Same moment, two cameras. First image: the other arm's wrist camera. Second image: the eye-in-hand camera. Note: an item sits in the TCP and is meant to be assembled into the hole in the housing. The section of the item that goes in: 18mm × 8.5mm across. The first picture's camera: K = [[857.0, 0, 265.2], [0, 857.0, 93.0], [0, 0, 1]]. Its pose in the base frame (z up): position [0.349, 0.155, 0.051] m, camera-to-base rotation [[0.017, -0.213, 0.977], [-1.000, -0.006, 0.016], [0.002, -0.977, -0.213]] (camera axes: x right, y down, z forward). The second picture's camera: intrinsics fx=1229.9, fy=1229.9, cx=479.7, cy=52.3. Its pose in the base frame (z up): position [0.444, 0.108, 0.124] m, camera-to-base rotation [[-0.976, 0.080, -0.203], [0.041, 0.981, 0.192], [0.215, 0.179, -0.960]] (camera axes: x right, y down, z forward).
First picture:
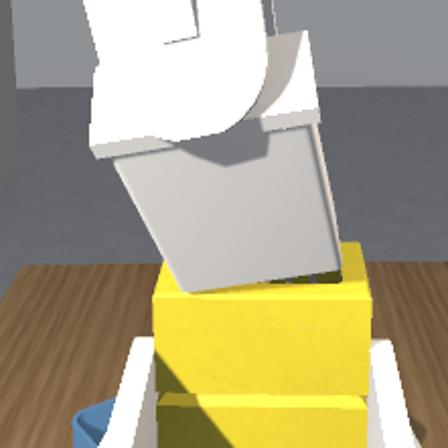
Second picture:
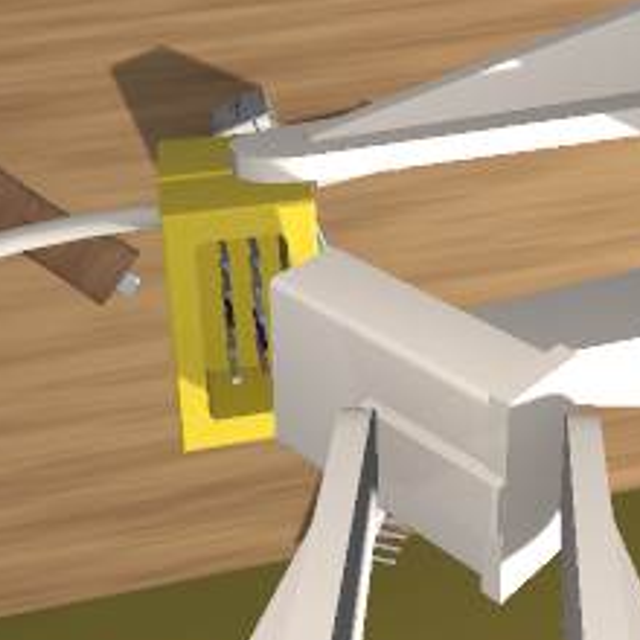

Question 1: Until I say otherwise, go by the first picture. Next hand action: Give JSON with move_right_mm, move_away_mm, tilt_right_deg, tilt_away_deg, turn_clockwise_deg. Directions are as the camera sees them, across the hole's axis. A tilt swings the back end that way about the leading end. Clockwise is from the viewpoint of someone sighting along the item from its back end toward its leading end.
{"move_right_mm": 0.5, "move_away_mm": 4.9, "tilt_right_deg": 10, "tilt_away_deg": 35, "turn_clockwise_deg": 2}
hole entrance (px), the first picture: (263,265)
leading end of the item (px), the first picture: (258,248)
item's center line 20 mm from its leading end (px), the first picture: (220,141)
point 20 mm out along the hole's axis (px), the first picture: (263,102)
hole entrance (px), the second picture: (247,327)
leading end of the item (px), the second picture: (304,342)
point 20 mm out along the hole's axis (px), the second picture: (266,422)
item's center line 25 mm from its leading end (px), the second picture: (509,461)
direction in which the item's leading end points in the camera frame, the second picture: [-0.76, -0.25, 0.60]
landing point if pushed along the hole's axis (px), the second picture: (299,324)
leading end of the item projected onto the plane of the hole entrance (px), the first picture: (258,285)
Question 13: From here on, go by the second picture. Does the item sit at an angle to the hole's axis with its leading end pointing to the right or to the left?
left
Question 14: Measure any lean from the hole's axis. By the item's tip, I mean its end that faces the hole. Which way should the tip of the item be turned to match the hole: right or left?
Right
